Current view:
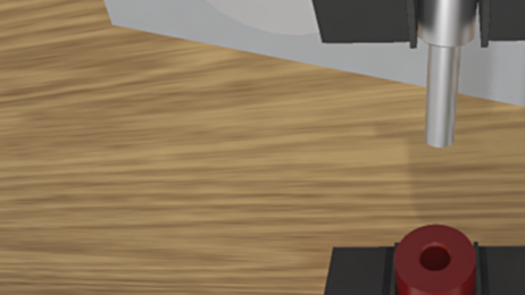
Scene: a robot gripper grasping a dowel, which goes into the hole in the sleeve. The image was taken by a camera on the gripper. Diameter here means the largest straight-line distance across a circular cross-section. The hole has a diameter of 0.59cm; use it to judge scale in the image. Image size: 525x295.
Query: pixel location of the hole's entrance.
(435, 256)
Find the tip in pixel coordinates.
(439, 138)
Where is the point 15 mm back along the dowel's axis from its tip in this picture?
(443, 67)
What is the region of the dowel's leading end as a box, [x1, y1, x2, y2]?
[424, 130, 454, 147]
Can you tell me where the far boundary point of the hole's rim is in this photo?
(434, 244)
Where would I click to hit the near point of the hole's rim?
(435, 269)
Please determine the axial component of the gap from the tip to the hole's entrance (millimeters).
23
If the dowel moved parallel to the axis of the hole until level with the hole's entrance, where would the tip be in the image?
(441, 218)
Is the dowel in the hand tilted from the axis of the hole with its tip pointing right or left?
Left
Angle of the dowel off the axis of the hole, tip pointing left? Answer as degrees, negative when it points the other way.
4
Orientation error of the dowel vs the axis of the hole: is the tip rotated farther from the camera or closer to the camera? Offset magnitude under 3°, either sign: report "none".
Closer
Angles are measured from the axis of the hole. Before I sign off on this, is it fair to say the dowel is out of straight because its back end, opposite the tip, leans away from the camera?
Yes
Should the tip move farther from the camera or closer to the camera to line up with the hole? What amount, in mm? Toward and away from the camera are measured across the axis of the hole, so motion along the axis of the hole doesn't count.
9 mm closer
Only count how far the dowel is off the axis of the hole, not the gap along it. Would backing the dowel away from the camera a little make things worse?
Yes
